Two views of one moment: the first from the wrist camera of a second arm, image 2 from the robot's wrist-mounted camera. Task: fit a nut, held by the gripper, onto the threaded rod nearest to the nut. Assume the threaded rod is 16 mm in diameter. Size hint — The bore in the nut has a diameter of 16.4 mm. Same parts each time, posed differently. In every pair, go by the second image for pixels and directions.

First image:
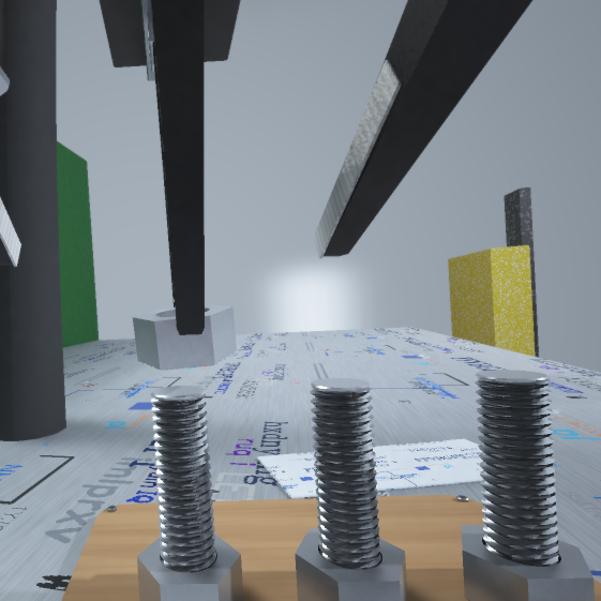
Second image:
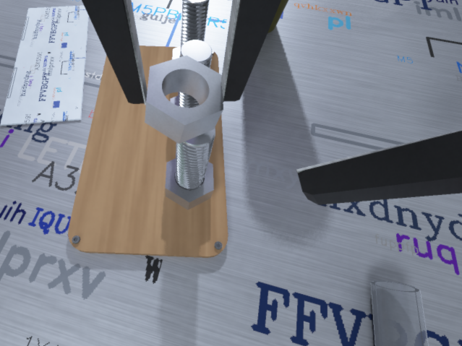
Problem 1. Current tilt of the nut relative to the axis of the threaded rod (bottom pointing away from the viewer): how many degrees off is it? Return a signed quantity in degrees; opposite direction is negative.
2
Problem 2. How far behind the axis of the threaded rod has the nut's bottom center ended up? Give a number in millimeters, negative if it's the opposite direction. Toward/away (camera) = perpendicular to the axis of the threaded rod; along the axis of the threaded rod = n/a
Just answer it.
2.7

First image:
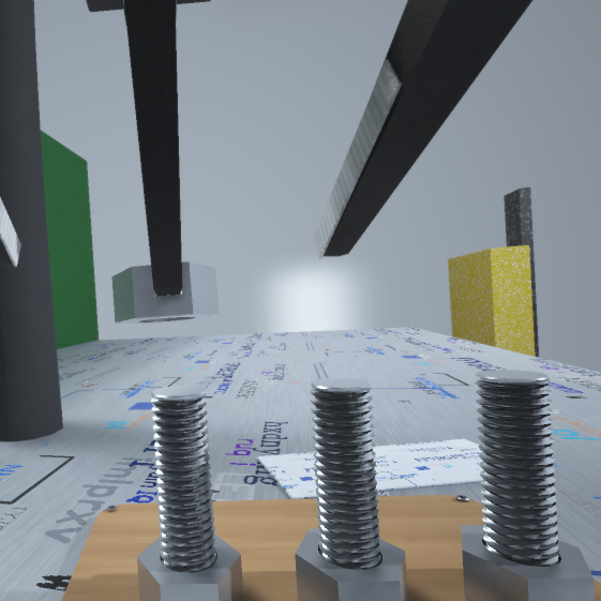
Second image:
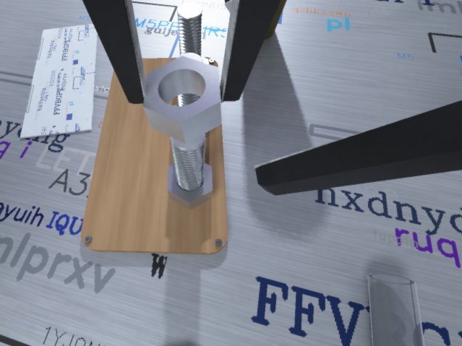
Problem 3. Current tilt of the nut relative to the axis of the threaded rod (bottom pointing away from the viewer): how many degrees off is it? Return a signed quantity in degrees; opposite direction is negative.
1
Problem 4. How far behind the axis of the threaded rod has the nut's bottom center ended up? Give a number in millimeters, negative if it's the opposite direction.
-1.9

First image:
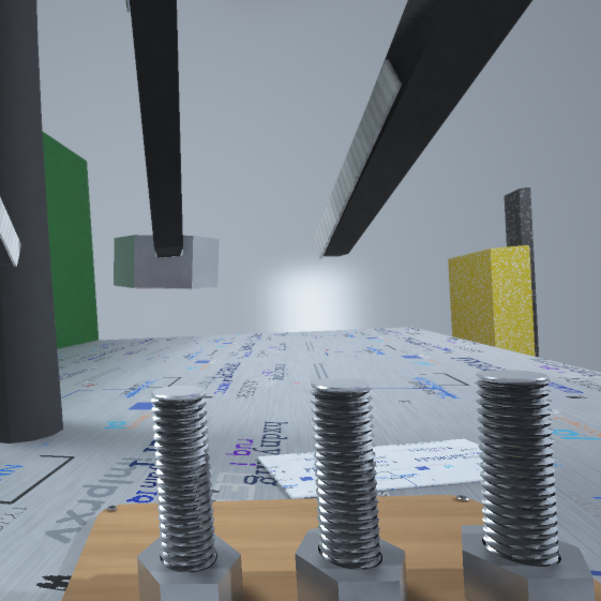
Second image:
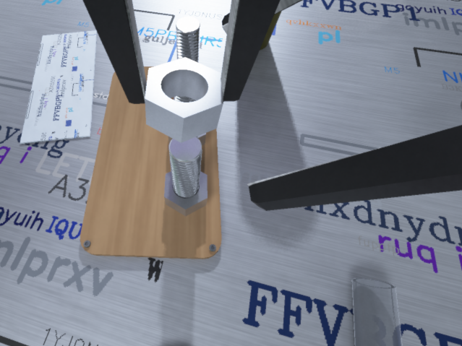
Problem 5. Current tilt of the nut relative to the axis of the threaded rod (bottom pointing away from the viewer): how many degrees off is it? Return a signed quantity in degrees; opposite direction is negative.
-5
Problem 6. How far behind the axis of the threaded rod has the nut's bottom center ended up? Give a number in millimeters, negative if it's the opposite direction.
-1.7
